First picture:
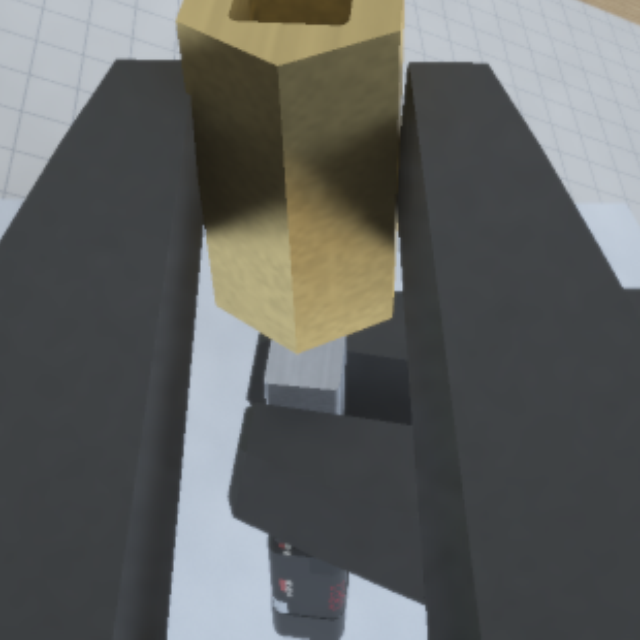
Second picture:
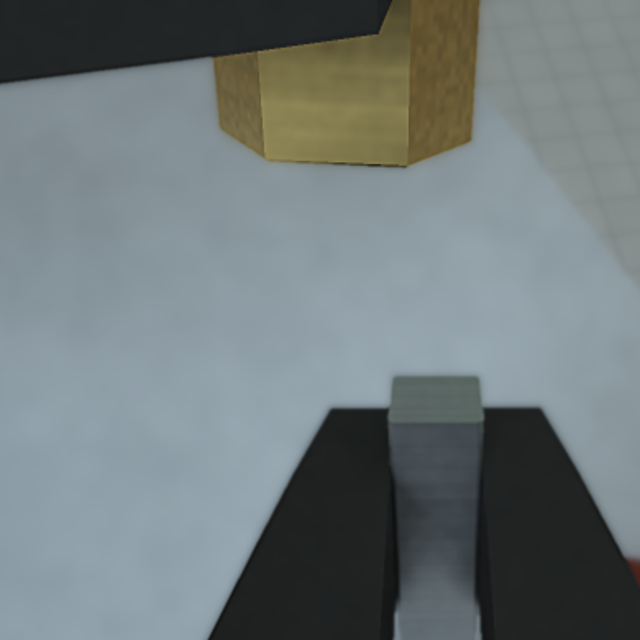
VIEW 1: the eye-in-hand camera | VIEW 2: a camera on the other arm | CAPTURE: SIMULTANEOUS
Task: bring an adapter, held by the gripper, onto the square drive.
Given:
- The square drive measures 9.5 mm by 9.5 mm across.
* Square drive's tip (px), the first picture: [306, 354]
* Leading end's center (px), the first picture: [309, 273]
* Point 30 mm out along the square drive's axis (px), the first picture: [302, 196]
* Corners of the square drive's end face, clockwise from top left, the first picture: [274, 319], [346, 326], [339, 390], [263, 383]
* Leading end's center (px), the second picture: [346, 138]
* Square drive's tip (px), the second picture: [436, 397]
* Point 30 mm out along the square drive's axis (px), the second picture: [434, 85]
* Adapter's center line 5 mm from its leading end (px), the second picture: [345, 73]
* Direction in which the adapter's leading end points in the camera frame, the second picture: [-0.05, 0.84, 0.54]
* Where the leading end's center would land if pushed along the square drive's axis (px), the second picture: [363, 406]
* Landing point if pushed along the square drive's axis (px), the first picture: [311, 406]
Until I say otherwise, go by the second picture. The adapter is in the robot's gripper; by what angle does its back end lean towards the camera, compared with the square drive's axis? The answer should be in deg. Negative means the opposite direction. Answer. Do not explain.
-1.5
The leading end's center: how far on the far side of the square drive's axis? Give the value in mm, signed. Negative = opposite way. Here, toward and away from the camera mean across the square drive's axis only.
-1.2
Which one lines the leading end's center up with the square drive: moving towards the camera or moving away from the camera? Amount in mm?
1.2 mm away
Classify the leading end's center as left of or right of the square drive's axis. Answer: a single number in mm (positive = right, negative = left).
-7.4
